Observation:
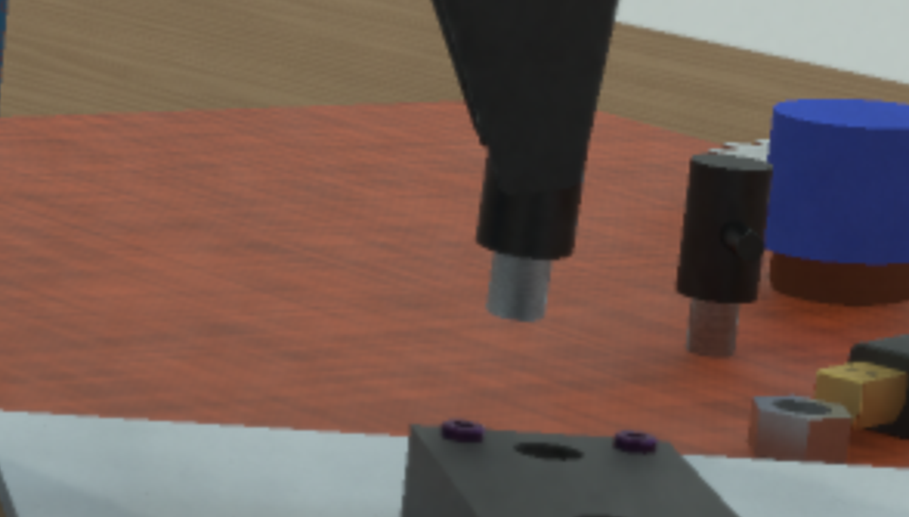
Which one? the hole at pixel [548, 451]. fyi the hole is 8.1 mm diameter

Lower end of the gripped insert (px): [515, 313]
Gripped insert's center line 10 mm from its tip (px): [525, 237]
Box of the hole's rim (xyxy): [515, 443, 581, 459]
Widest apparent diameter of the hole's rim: 66 px
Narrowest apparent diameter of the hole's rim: 15 px
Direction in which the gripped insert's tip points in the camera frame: [-0.12, 0.96, 0.25]
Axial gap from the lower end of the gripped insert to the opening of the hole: 11.8 mm
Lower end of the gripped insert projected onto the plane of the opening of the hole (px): [505, 403]
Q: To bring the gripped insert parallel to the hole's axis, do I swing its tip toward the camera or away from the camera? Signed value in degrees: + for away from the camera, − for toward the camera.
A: -4
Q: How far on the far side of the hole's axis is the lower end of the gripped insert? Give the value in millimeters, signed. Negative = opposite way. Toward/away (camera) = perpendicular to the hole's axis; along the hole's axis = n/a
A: 24.2
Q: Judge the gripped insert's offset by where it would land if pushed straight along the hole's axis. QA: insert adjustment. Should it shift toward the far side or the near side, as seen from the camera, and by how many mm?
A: Near side, 24.2 mm
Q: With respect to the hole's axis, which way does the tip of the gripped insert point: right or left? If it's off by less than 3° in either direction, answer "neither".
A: neither
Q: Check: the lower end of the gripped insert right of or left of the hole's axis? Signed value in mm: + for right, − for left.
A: -6.0
